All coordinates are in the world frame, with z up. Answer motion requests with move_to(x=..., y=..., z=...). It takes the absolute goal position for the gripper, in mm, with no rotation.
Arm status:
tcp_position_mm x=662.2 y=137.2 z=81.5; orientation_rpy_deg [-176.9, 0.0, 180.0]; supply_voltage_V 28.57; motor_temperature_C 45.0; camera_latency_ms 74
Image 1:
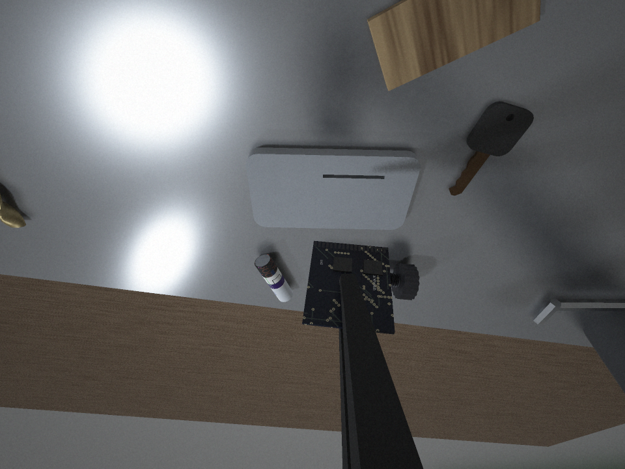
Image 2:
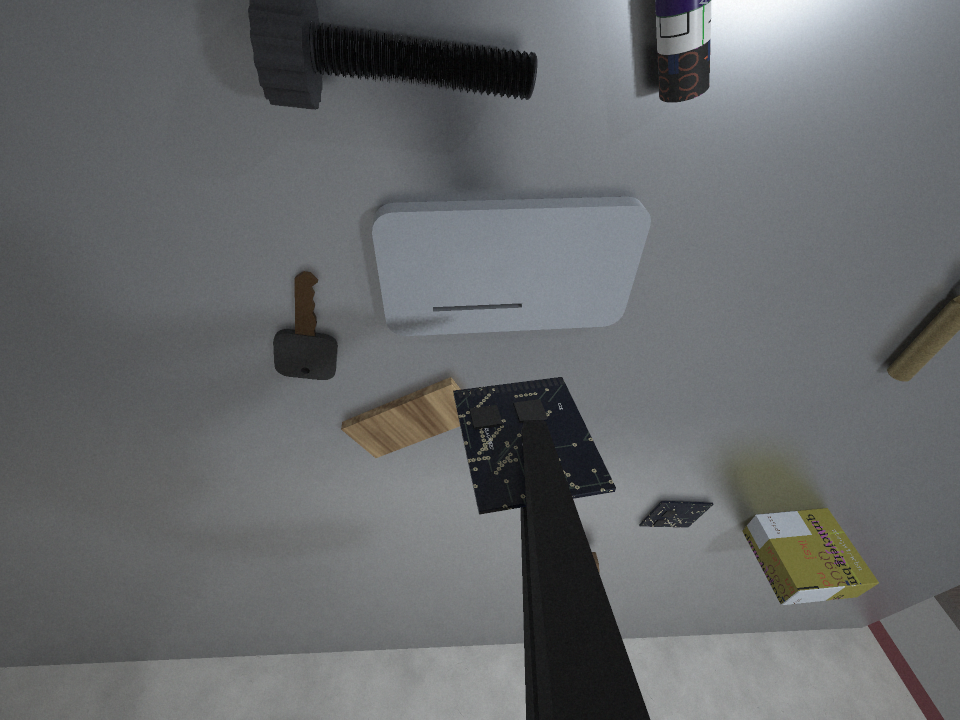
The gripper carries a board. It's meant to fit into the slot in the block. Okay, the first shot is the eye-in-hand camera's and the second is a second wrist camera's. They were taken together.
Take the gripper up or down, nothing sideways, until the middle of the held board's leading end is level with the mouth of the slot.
move_to(x=662.2, y=137.2, z=29.9)
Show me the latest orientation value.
[-176.9, 0.0, 180.0]
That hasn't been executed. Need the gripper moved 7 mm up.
move_to(x=662.2, y=137.2, z=88.5)
